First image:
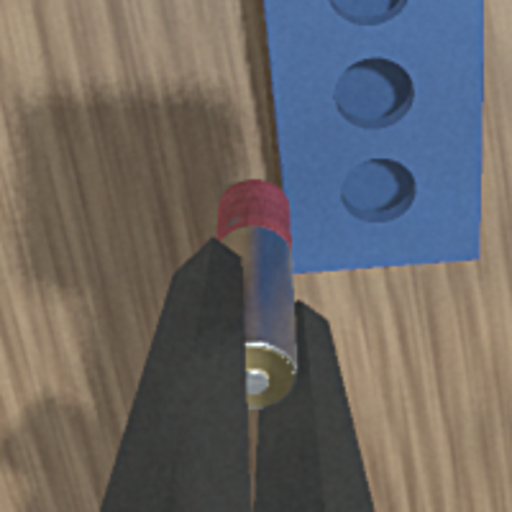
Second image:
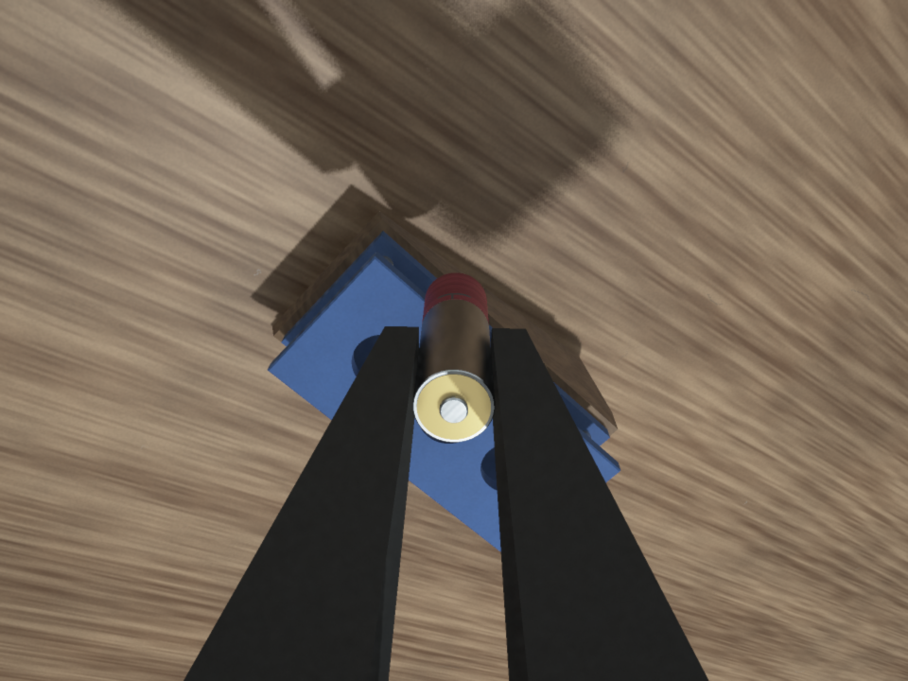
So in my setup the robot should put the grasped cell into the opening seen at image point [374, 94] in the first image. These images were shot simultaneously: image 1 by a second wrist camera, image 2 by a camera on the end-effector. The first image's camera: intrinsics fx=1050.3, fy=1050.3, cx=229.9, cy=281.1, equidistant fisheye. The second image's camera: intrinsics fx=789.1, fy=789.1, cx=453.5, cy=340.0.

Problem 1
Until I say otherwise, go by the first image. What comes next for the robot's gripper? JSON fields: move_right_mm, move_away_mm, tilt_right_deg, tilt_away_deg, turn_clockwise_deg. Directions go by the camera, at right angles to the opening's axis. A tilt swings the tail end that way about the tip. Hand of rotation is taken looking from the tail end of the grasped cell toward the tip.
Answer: {"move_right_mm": 25.5, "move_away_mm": -21.0, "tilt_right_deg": 0, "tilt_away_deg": 0, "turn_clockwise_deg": 0}

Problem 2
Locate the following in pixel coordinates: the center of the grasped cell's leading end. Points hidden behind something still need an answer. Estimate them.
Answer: (253, 208)

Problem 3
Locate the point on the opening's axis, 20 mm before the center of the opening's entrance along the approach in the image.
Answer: (385, 145)

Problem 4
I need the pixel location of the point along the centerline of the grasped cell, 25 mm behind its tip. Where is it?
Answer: (253, 284)

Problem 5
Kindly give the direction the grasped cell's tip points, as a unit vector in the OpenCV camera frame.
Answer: [0.02, -0.60, 0.80]

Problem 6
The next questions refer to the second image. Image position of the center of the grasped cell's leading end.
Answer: (455, 301)

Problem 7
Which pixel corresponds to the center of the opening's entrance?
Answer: (448, 417)

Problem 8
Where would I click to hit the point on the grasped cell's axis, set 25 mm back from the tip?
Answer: (454, 347)

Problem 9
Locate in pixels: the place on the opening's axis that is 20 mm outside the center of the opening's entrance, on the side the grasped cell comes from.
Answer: (447, 461)

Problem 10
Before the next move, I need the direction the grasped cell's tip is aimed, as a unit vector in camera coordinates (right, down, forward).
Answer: [0.01, -0.41, 0.91]

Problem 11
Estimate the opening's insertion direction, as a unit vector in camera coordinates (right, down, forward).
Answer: [0.01, -0.41, 0.91]

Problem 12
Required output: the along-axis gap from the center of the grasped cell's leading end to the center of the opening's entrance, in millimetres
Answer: 4 mm

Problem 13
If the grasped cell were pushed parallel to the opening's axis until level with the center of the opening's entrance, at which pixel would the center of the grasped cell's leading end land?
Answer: (455, 295)

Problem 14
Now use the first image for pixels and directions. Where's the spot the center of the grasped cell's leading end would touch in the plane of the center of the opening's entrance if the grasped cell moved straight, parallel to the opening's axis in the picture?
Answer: (253, 198)
